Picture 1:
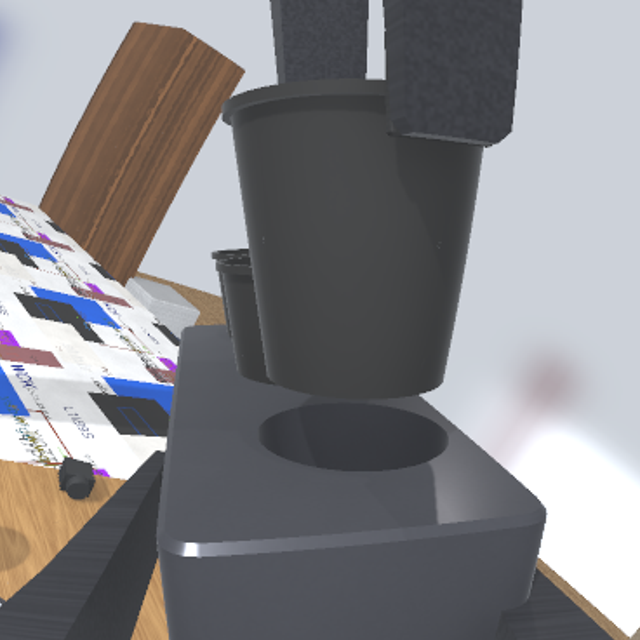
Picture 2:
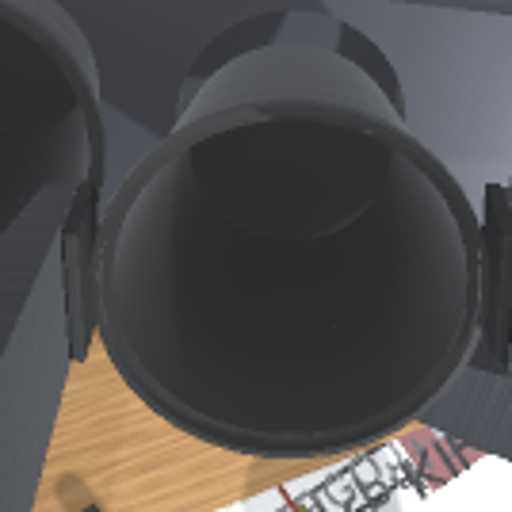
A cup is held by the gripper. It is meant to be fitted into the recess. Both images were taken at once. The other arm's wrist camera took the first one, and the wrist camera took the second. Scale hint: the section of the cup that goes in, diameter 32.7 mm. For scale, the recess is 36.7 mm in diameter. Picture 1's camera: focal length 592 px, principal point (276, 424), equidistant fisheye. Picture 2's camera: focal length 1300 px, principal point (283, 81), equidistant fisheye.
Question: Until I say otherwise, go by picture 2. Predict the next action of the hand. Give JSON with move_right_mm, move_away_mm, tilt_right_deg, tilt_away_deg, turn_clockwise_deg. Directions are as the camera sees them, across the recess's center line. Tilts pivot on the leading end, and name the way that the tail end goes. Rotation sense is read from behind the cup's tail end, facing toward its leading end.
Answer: {"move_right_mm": 0.1, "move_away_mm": 0.0, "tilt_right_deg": 0, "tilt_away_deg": 0, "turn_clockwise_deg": 0}
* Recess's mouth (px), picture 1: (353, 432)
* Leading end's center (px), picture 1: (355, 373)
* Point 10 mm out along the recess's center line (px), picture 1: (355, 381)
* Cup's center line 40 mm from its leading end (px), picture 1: (358, 153)
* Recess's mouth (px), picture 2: (291, 120)
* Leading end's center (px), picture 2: (290, 146)
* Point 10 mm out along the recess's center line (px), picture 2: (291, 143)
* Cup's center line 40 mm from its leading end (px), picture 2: (290, 264)
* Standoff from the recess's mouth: 11.6 mm
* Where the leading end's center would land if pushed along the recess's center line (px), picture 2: (290, 120)
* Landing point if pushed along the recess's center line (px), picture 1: (353, 431)
